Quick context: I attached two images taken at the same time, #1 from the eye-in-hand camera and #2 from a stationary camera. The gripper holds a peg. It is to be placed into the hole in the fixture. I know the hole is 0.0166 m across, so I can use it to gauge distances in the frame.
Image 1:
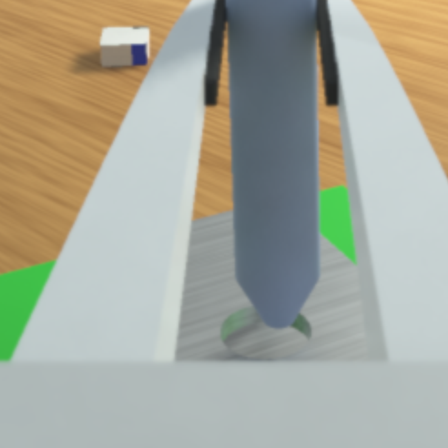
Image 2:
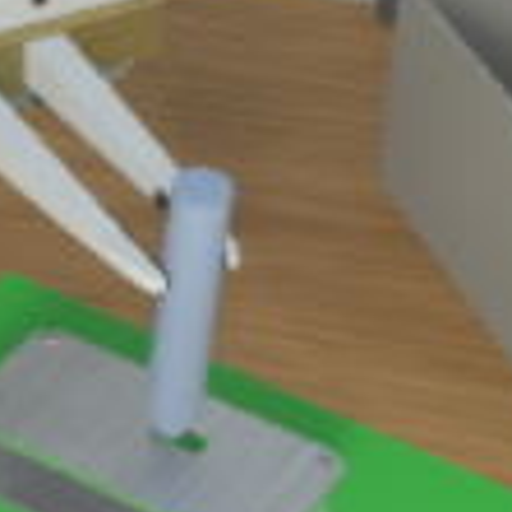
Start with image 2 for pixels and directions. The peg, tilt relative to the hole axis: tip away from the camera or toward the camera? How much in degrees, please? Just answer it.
2.7 degrees away
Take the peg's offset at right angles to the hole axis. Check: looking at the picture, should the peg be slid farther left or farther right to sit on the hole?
Farther right
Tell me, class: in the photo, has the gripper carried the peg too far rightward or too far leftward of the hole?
It has carried it too far leftward.
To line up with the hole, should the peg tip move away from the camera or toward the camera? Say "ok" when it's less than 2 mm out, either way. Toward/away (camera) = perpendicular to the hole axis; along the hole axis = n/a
ok
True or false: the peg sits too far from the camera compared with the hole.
False
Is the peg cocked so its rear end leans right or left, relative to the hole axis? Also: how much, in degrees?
2.8 degrees right
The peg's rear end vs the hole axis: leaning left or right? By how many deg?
2.8 degrees right
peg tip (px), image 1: (278, 320)
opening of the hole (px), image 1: (265, 330)
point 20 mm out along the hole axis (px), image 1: (264, 231)
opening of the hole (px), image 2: (178, 437)
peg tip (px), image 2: (170, 432)
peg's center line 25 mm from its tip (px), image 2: (179, 363)
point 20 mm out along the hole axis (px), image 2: (182, 379)
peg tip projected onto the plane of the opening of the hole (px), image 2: (169, 438)
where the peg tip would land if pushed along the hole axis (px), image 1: (279, 332)
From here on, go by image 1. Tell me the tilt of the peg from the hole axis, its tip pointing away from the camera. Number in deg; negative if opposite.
-3.8
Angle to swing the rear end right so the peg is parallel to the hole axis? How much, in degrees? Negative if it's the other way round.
0.8
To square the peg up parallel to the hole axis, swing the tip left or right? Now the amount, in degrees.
0.8 degrees left
